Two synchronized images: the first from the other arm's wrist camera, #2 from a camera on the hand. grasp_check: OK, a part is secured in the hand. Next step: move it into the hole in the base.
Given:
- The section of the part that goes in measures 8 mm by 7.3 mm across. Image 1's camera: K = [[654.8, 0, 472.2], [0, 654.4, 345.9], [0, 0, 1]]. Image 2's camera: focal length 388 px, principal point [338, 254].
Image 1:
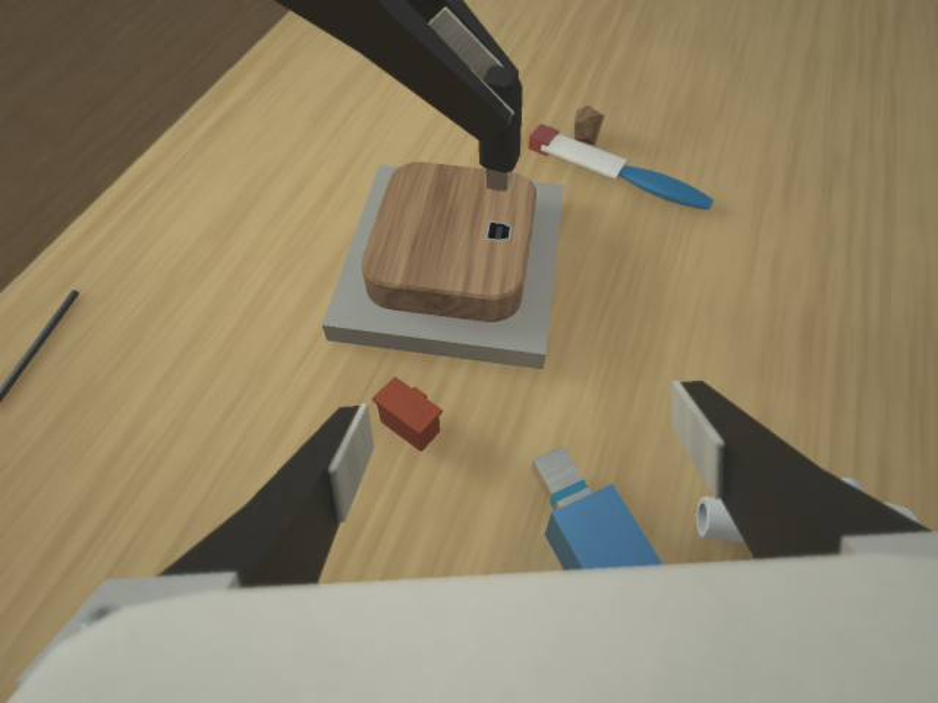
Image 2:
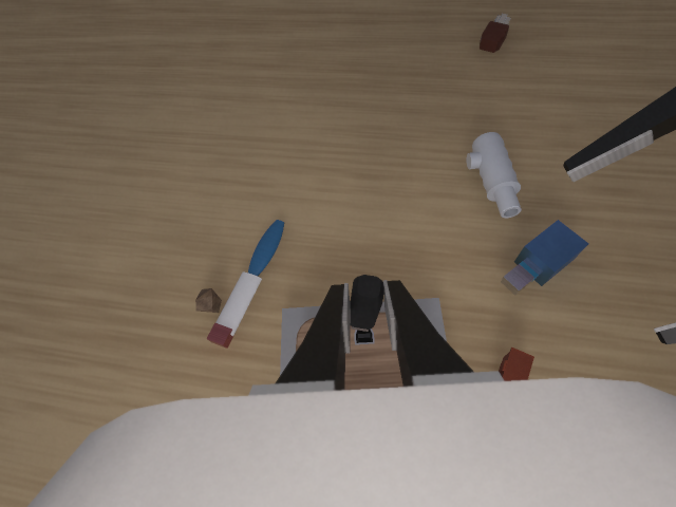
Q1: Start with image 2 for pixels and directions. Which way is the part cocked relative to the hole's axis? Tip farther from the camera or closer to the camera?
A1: farther
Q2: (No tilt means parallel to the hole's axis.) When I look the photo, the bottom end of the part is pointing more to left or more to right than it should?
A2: left
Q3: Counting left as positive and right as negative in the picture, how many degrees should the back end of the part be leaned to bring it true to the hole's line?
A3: 6°
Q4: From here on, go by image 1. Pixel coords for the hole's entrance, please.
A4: [498, 231]
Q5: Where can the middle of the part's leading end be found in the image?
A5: [499, 183]
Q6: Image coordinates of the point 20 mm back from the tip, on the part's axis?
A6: [499, 141]
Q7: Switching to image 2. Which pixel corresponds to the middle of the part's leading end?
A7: [360, 322]
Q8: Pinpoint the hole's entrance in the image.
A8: [364, 335]
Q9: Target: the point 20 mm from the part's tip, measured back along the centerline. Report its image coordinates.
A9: [363, 309]
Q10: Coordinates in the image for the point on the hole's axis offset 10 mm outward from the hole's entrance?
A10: [363, 329]
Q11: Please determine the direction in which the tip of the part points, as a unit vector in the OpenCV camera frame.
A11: [-0.02, 0.45, 0.89]
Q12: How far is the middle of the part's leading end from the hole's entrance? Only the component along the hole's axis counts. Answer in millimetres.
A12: 23 mm
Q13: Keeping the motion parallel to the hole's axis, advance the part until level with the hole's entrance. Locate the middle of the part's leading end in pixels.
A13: [362, 336]
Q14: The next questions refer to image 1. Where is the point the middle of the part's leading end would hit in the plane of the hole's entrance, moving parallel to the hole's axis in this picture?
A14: [497, 229]
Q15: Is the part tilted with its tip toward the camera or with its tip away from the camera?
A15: It's tilted 6° with its tip away from the camera.
